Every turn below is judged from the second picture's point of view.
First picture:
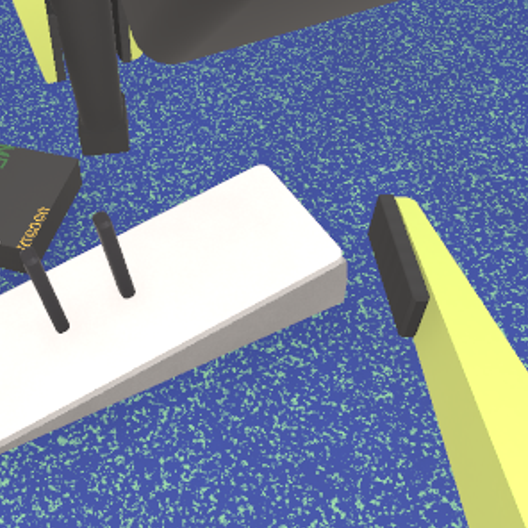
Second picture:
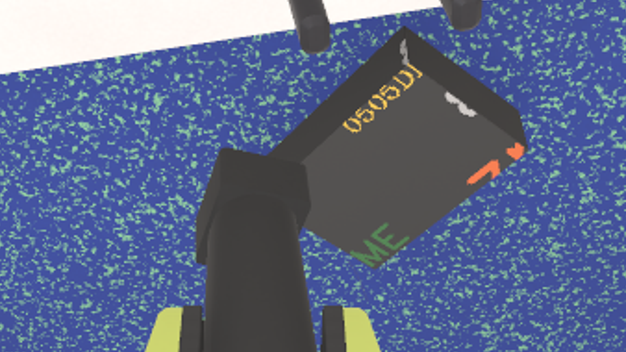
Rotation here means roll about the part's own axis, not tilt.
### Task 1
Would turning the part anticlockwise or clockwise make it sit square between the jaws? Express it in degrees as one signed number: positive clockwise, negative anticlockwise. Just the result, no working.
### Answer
-17
